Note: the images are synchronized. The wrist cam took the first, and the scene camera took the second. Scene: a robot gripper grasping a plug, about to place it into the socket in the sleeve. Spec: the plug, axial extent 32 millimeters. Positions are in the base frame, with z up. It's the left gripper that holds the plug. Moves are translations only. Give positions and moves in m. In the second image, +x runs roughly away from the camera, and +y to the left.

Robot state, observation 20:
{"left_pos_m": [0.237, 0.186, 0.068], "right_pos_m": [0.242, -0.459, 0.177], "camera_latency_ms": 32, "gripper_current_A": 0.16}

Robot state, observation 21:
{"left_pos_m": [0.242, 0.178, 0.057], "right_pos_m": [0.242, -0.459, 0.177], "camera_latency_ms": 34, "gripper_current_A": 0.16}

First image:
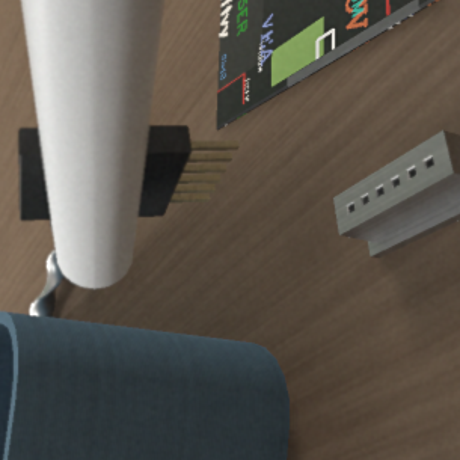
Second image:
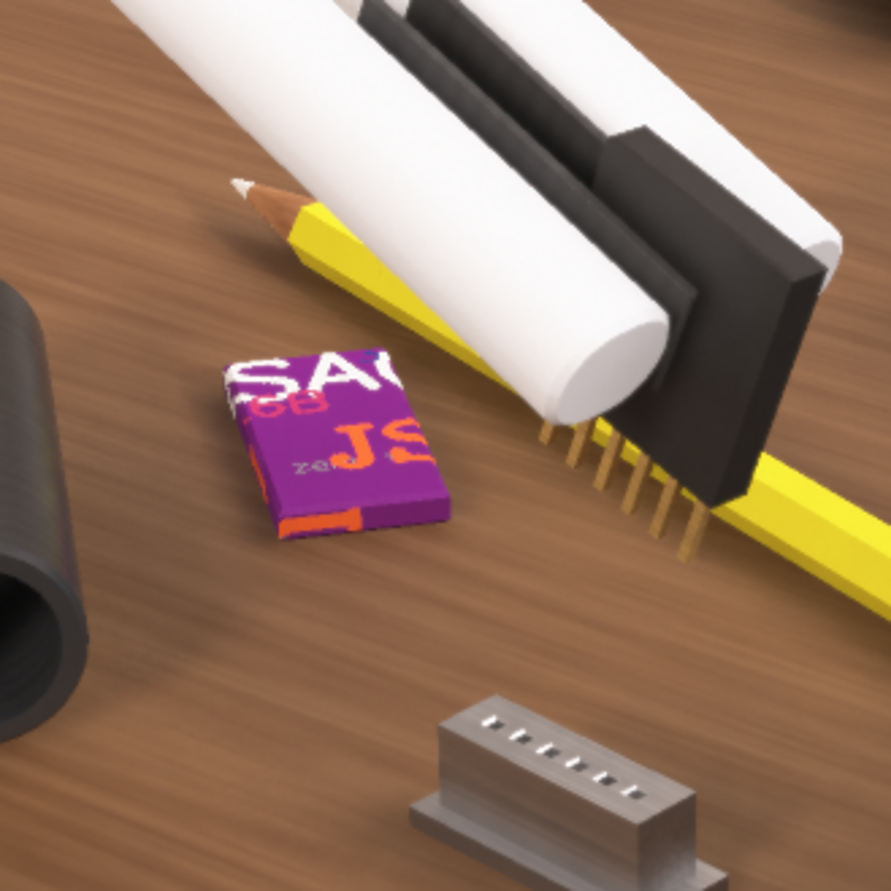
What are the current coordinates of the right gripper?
[0.242, -0.459, 0.177]
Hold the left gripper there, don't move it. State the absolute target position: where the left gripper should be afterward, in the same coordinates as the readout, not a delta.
[0.242, 0.178, 0.057]
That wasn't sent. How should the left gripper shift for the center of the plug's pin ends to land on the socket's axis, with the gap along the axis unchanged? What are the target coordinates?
[0.246, 0.183, 0.057]
